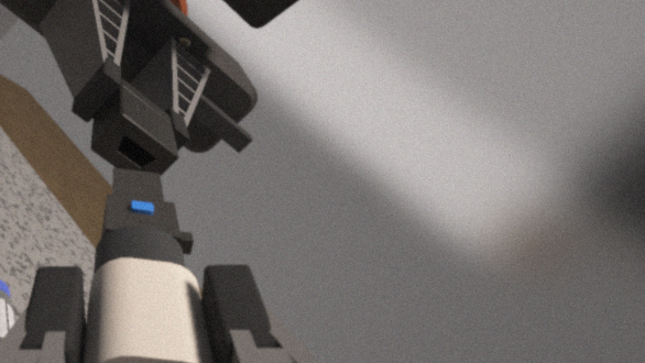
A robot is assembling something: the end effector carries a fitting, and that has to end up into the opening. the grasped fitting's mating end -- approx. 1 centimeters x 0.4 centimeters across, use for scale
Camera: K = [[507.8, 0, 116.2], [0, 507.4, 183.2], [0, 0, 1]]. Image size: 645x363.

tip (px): (135, 178)
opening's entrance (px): (134, 153)
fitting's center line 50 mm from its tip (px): (144, 352)
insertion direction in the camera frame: [0.00, -0.53, 0.85]
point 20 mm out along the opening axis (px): (138, 199)
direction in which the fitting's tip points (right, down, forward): [0.01, -0.44, 0.90]
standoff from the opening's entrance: 15.1 mm
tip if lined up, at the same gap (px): (137, 186)
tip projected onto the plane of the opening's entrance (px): (133, 145)
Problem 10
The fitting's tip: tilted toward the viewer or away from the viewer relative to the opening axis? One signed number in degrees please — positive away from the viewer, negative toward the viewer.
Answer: 5
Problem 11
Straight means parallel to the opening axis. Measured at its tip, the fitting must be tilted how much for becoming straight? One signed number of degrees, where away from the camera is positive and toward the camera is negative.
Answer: -5°
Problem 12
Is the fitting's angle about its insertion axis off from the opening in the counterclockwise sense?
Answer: Yes.
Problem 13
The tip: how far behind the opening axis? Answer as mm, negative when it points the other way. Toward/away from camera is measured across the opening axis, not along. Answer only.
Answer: -2.1
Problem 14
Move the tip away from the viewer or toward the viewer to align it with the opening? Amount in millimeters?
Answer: away, 2.1 mm
